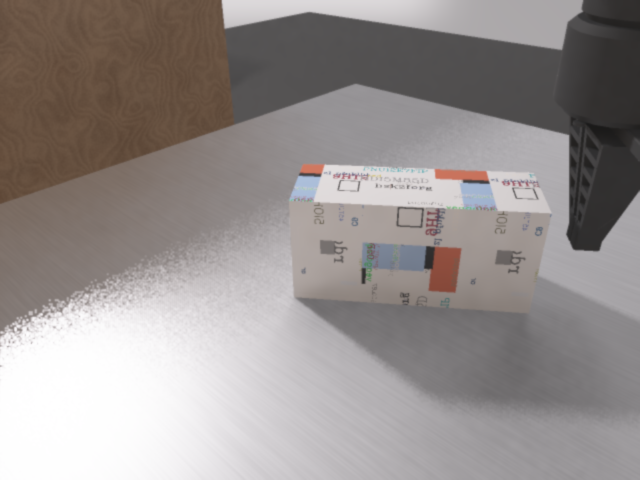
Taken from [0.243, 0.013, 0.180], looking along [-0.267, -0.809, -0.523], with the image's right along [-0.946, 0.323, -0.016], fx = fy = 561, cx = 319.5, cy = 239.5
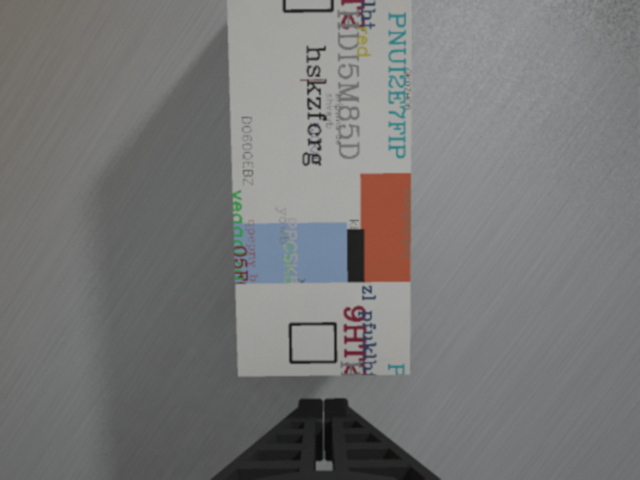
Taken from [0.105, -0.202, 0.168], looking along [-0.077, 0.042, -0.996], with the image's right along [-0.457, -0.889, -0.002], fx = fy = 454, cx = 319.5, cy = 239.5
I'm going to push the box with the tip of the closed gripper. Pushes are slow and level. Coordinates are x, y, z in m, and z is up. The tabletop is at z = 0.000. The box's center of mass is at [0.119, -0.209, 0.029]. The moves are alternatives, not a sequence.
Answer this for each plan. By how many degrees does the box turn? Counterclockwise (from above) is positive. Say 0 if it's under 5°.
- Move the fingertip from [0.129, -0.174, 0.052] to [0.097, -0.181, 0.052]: 14
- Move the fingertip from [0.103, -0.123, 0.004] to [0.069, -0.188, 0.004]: 36
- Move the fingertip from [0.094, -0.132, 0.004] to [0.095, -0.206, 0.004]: 45
